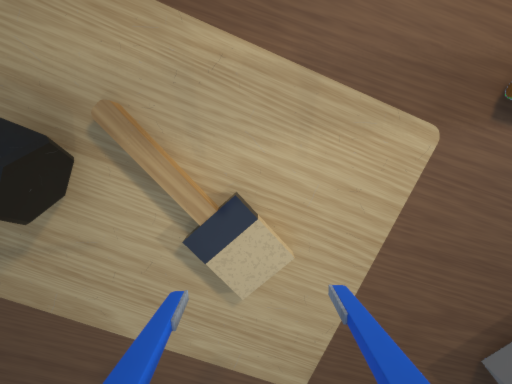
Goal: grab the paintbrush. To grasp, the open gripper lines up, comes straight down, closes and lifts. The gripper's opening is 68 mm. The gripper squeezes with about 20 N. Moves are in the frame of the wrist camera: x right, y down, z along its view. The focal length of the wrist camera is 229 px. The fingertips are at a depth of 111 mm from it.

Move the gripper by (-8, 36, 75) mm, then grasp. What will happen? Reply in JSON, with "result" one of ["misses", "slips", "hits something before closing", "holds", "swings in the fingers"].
{"result": "misses"}

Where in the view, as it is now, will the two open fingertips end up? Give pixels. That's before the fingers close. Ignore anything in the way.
(205, 297) and (288, 294)

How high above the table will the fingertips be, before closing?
17 mm
